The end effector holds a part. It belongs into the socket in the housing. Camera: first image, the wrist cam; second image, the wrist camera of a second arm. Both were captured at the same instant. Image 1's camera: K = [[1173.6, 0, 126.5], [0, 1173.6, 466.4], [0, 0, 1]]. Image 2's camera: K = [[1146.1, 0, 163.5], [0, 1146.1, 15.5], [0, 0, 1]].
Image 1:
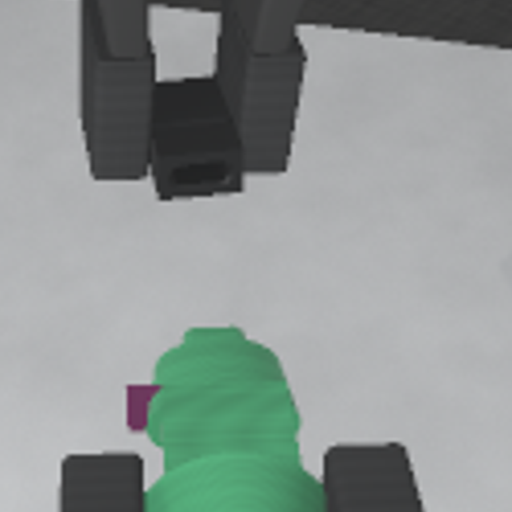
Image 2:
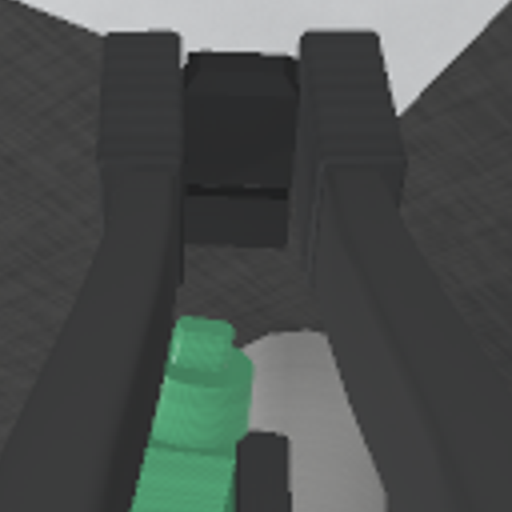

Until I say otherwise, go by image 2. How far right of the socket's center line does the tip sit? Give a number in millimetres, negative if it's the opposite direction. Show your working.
Tip at (205, 326), socket at (233, 225)
Gap along the axis ≈ 26.9 mm
Pushed straight in, it lands at (210, 180)
Its miss has a component of 25.3 px left
Scale that way ≈ 8.33 px/mm
Offset = 25.3 / 8.33 = 3.0 mm
So: -3.0

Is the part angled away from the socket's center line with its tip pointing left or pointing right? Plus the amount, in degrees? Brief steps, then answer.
Tip at (205, 326)
30 mm back along its center line: (176, 467)
If it were straight, that would be at (201, 458)
The difference has a component of 24.3 px left
At about 6.65 px/mm, that's 24.3 / 6.65 = 3.7 mm
Its rear end leans asin(3.7 / 30) = 7° that way, so its tip points right
So: Right, 7°

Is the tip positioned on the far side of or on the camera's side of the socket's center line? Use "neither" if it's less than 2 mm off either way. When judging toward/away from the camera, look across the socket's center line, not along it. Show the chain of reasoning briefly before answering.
Image 2: tip at (205, 326), socket at (233, 225)
Image 1: tip at (213, 336), socket at (201, 175)
Let g be the gap along the axis, d the offset away from image 2's camera, and s the offset to the right in image 2
s ≈ -3.0 mm
In image 2 it looks 13.8 mm out along the axis: 0.71 g - 0.71 d - 0.01 s = 13.8
In image 1 it looks 19.7 mm out along the axis: 0.53 g + 0.81 d + 0.24 s = 19.7
Solving: g = 27.0 mm, d = 7.6 mm
So: Far side

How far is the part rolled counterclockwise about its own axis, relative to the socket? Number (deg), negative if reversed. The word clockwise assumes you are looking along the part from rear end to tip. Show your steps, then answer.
Across its tip, its midline runs from (178, 322) to (233, 330)
Matched to the socket, that would run from (178, 322) to (233, 330)
So it's rolled about 0°
So: 0

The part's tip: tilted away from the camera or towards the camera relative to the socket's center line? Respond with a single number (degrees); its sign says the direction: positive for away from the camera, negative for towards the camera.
4
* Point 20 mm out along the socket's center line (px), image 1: (228, 255)
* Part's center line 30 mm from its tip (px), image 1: (230, 492)
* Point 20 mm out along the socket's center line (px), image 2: (228, 338)
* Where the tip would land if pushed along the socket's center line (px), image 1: (180, 222)

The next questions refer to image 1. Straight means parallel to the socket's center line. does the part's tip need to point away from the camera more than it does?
no
